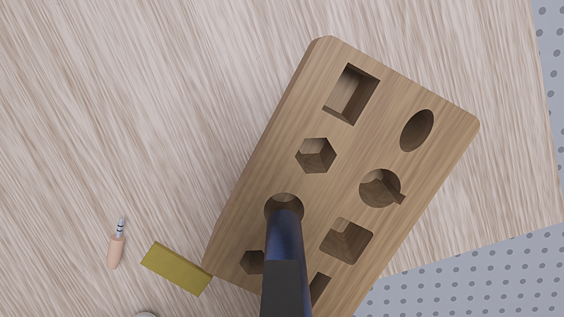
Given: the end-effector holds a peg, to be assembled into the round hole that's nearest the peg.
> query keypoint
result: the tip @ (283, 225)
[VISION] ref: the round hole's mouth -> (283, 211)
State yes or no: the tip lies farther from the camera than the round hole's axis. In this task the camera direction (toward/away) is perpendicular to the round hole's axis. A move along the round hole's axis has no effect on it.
Yes

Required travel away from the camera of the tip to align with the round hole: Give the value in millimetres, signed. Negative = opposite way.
-1.6

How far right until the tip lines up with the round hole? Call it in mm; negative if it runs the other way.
0.2

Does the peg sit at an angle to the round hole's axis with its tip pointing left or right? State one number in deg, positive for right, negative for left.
0
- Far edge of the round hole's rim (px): (284, 229)
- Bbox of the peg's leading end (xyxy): [266, 209, 301, 240]
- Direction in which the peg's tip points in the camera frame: [-0.01, -0.28, 0.96]
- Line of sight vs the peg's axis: 26°
